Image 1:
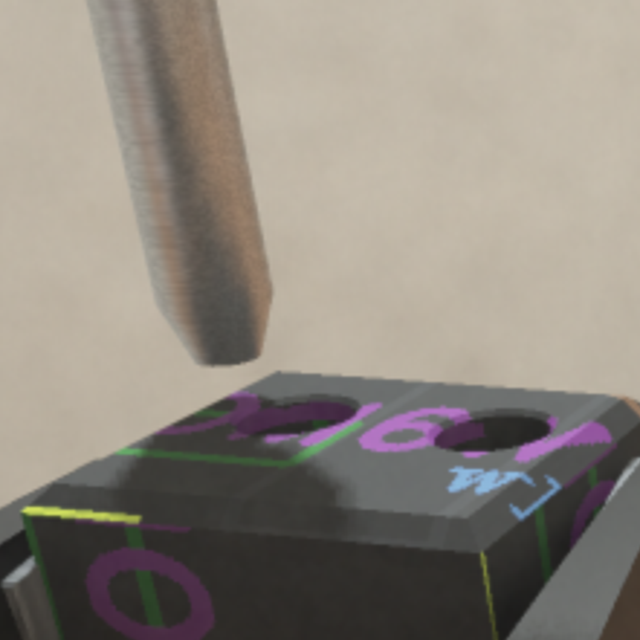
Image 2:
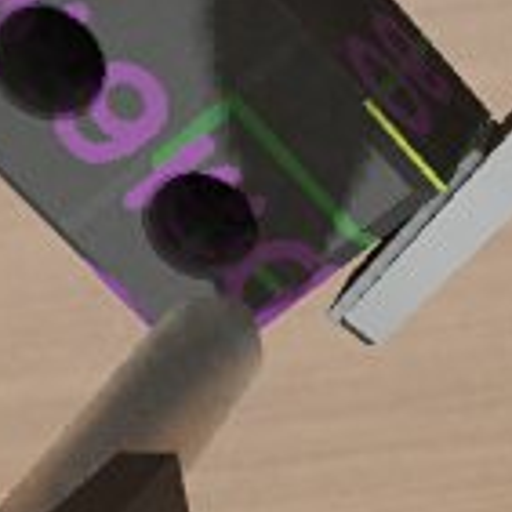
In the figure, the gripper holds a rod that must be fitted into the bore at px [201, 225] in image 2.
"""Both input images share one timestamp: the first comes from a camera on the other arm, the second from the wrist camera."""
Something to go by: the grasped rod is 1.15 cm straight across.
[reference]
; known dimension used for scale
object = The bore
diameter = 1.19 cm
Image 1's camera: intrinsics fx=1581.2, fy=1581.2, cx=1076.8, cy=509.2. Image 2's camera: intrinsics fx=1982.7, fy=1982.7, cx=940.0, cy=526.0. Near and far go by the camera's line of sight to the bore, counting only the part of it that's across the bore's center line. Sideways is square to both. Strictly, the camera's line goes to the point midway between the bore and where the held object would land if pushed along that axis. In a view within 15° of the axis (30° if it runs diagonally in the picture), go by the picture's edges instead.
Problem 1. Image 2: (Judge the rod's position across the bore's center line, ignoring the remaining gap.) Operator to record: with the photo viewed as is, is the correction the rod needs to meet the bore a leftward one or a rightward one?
Leftward
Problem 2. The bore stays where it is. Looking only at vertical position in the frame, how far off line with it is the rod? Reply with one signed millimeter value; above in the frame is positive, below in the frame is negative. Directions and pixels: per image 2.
-10 mm
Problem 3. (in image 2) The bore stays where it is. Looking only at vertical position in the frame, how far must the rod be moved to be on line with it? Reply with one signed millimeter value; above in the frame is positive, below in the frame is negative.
+10 mm
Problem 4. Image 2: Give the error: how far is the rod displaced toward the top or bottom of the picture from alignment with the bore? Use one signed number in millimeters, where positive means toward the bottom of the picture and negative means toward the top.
+10 mm
